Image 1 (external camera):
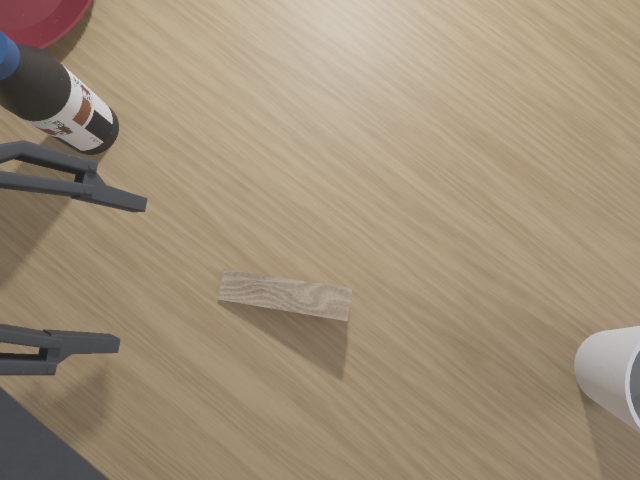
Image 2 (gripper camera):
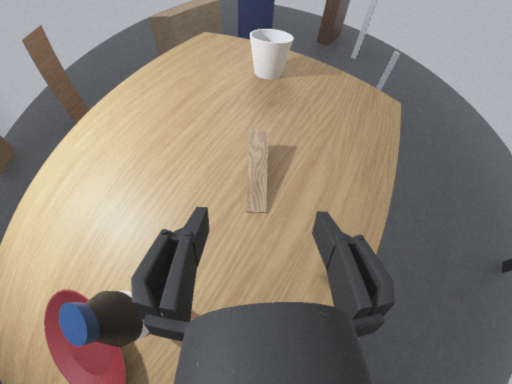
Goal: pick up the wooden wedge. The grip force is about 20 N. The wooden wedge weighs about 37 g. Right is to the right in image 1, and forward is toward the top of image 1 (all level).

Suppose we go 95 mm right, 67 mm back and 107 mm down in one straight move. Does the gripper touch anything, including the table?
Yes
